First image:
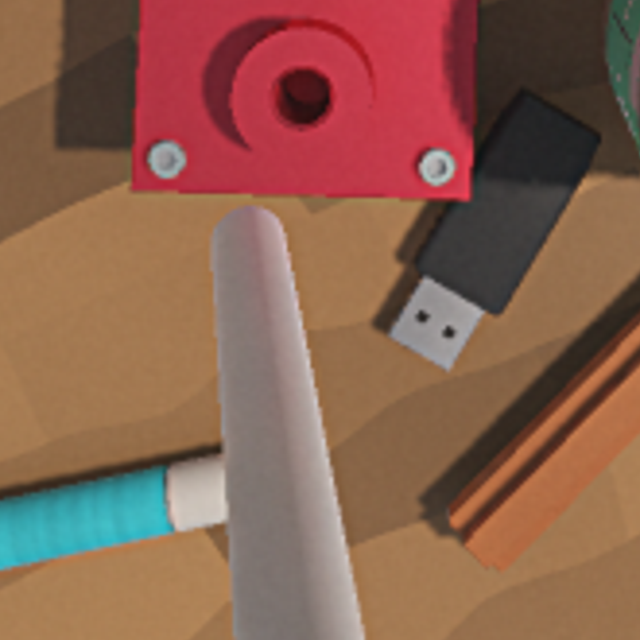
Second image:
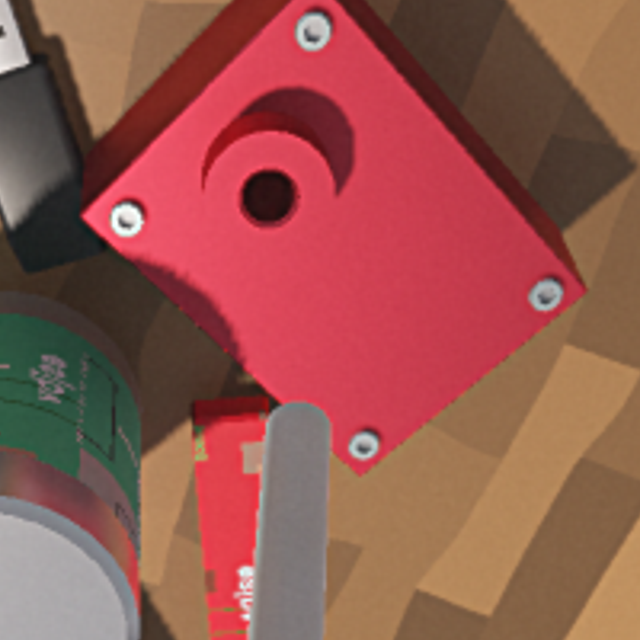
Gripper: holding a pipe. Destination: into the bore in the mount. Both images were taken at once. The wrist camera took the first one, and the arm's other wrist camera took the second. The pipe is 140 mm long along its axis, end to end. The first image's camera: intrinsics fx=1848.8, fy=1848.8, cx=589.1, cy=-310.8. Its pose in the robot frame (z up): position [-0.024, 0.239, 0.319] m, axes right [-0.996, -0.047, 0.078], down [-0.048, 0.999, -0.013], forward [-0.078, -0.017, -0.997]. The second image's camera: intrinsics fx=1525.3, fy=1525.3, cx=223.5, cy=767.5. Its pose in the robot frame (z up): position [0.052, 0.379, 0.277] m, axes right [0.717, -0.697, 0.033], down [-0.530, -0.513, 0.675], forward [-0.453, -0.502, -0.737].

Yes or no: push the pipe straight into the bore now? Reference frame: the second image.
No. Tilt the pipe's rear end 7° right and 5° to the near side, pivoting on its tip. Move the pipe 1.0 mm to the far side. Then guide it straight in.
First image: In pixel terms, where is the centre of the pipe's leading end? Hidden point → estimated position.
(248, 242)
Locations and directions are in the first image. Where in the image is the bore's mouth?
(302, 98)
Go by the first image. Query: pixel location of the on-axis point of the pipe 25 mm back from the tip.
(257, 315)
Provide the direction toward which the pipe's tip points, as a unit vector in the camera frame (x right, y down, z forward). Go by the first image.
[-0.22, 0.01, 0.98]
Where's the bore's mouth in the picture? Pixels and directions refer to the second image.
(269, 198)
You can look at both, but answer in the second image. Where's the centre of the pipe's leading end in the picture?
(298, 429)
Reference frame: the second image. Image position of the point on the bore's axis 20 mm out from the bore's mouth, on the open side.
(276, 252)
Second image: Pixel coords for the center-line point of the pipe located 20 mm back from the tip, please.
(292, 532)
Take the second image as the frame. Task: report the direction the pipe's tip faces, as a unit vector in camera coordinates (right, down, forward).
[0.07, -0.74, 0.67]
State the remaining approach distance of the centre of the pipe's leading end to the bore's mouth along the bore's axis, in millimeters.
73.5 mm
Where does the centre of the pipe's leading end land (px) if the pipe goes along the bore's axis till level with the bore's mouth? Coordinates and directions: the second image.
(266, 193)
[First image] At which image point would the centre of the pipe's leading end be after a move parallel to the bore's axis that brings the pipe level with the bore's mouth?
(299, 104)
